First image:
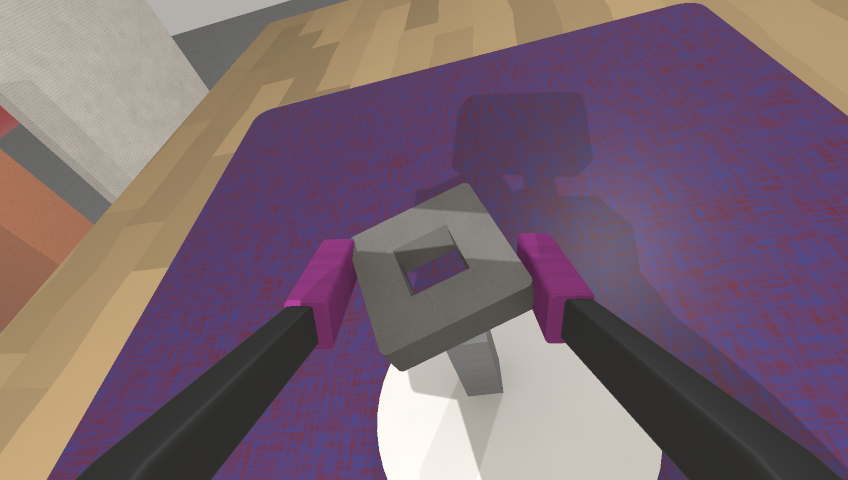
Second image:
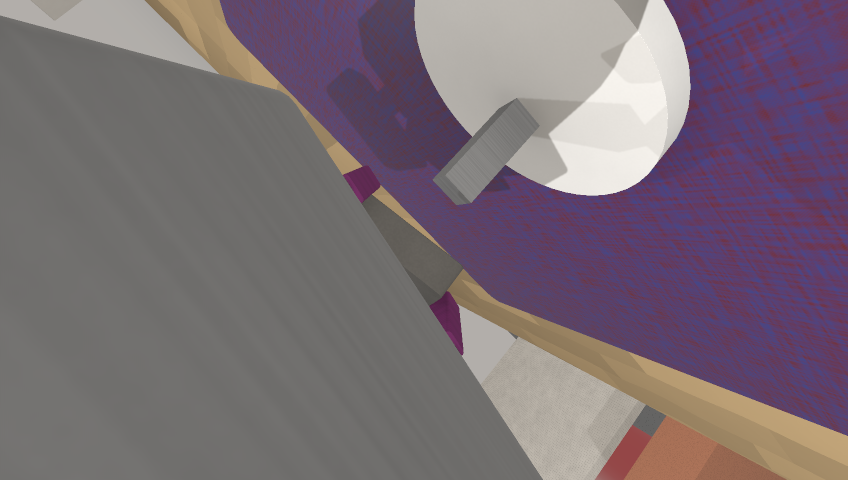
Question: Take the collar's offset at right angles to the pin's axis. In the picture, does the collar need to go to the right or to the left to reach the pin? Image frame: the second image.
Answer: It needs to go to the left.
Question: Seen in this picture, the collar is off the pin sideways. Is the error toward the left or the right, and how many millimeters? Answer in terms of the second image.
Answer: Toward the right, 1.8 mm
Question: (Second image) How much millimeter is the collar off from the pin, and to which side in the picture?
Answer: 1.8 mm to the right
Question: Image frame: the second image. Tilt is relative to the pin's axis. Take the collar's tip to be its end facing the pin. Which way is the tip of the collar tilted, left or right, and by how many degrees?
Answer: Left, 3 degrees
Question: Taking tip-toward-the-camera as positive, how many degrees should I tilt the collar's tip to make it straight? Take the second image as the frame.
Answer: 5 degrees
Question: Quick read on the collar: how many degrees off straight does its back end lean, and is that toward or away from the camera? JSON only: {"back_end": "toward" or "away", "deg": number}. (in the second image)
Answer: {"back_end": "toward", "deg": 5}
